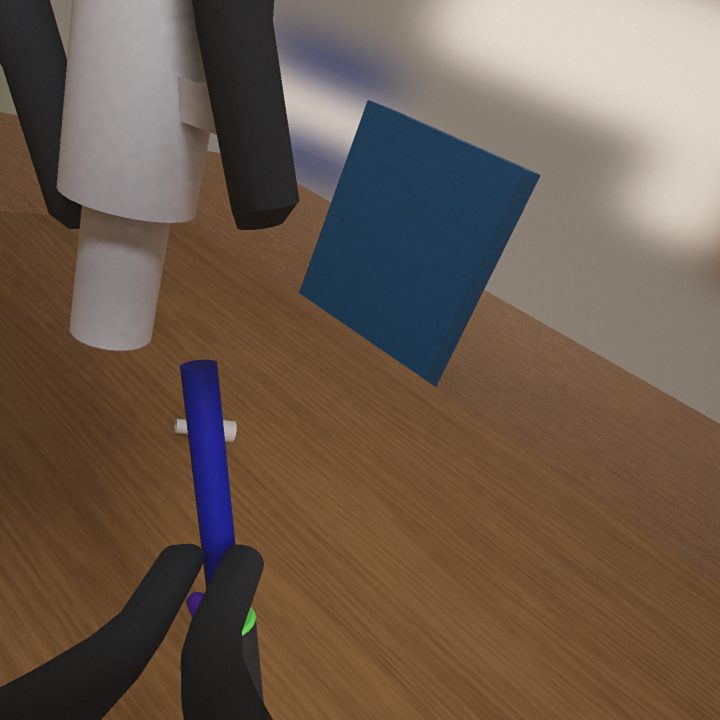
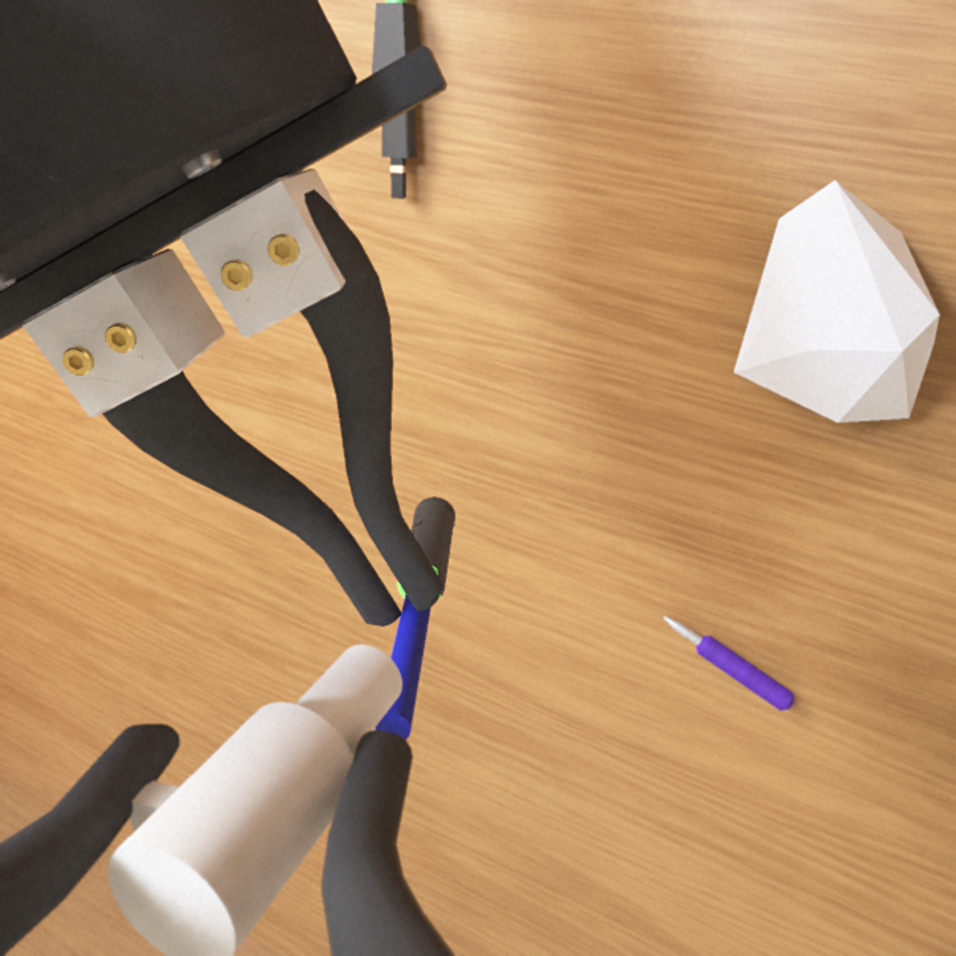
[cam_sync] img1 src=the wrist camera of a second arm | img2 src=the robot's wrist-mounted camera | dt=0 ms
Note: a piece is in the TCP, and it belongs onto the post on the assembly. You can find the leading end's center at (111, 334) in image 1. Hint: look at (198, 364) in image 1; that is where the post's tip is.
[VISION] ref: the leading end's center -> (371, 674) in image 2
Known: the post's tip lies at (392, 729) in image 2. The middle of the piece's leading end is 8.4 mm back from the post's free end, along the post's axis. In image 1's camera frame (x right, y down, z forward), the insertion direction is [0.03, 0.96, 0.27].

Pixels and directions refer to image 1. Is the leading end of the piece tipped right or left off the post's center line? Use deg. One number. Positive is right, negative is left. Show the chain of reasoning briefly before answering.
Leading end at (111, 334)
30 mm back along its center line: (144, 84)
If it were straight, that would be at (72, 75)
The difference has a component of 72.7 px right
At about 9.8 px/mm, that's 72.7 / 9.8 = 7.4 mm
Its back end leans asin(7.4 / 30) = 14° that way, so its leading end points left
Answer: -14
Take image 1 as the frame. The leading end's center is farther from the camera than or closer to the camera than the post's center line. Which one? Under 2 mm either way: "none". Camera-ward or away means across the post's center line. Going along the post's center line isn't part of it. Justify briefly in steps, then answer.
Image 1: leading end at (111, 334), post at (198, 364)
Image 2: leading end at (371, 674), post at (392, 729)
Let g be the gap along the axis, d the offset away from image 1's camera, and s the offset to the right in image 1
s ≈ -10.9 mm
In image 1 it looks 4.9 mm out along the axis: 0.96 g + 0.26 d + 0.02 s = 4.9
In image 2 it looks -4.3 mm across the axis (right is positive): 0.86 d - 0.51 s = -4.3
Solving: g = 8.4 mm, d = -11.5 mm
Answer: Closer
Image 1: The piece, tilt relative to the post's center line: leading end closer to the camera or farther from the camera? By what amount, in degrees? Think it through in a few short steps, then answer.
If it were straight, the piece would be seen about 78° from end-on
It's seen about 64° from end-on
Its back end leans 78 - 64 = 14° closer to the camera, so its leading end points farther from the camera
Answer: Farther, 14°
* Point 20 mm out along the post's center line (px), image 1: (184, 231)
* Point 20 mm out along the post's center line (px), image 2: (373, 827)
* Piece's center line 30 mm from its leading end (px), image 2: (234, 833)
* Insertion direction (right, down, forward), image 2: [0.03, -0.35, 0.93]
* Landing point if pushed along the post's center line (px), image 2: (380, 640)
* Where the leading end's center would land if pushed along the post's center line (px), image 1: (120, 397)
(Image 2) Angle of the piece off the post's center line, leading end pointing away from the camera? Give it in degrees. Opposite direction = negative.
-6
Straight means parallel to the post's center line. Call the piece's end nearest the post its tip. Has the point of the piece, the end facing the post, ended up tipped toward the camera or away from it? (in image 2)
Toward the camera
